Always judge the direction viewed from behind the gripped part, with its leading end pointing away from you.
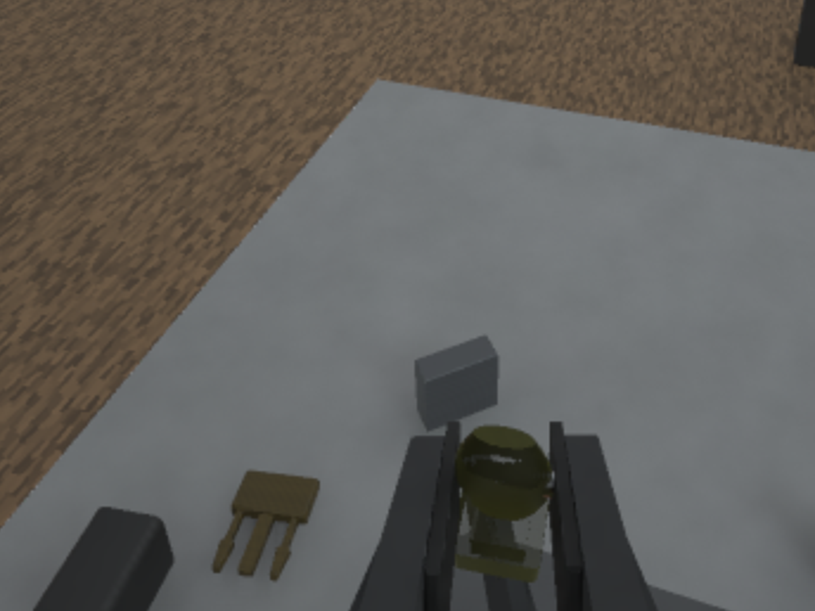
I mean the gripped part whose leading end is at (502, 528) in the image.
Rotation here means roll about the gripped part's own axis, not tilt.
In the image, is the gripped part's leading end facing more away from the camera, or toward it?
Away
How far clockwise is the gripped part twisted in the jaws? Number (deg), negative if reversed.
10
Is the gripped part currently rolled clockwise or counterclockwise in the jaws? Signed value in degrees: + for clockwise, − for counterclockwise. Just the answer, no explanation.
10
